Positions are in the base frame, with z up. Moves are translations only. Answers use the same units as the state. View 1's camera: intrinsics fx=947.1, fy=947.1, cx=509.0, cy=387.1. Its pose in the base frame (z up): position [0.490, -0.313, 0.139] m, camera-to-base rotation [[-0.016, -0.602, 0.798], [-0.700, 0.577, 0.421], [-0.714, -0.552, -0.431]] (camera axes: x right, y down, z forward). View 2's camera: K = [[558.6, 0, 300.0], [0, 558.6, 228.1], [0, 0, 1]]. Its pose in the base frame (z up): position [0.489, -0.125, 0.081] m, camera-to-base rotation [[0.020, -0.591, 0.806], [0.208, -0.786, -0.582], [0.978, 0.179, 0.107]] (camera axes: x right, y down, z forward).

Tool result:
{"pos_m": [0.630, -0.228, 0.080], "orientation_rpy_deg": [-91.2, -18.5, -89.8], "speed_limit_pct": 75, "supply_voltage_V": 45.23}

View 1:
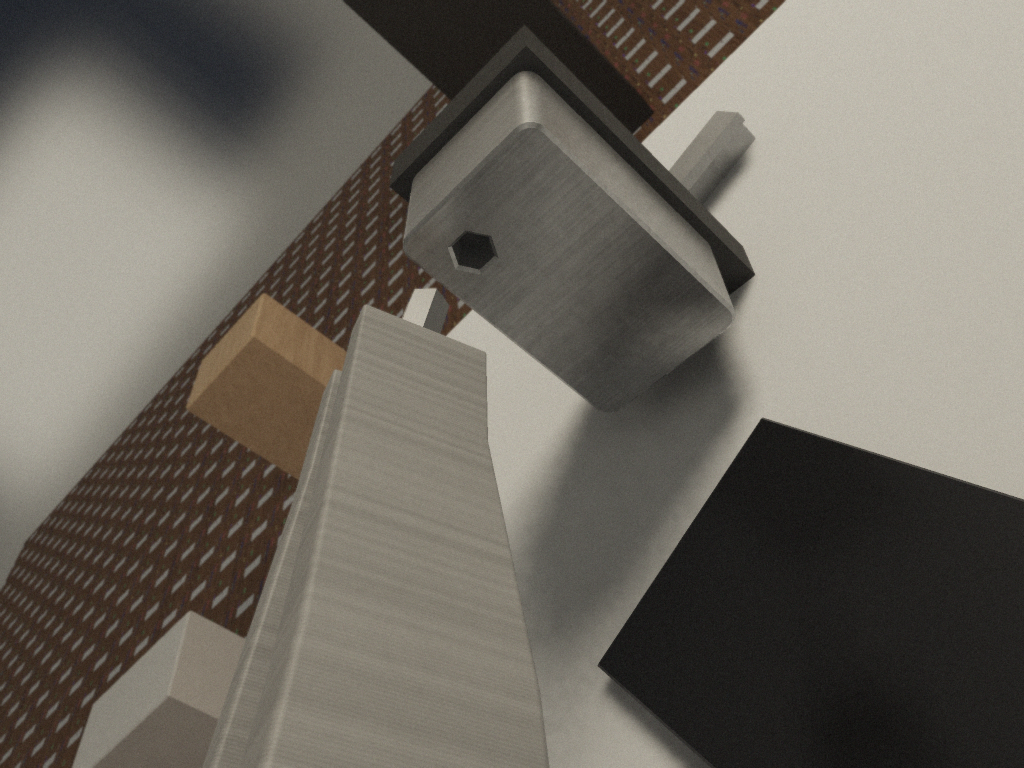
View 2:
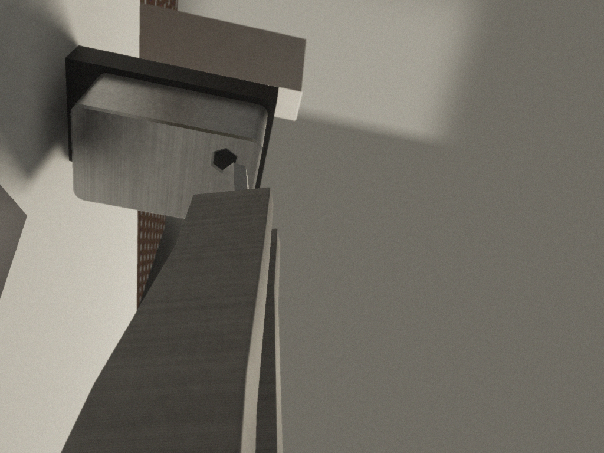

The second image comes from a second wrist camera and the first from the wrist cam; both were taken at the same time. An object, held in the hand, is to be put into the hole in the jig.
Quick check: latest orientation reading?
[-91.2, -18.5, -89.8]
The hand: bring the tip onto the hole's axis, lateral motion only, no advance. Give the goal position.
[0.630, -0.235, 0.075]
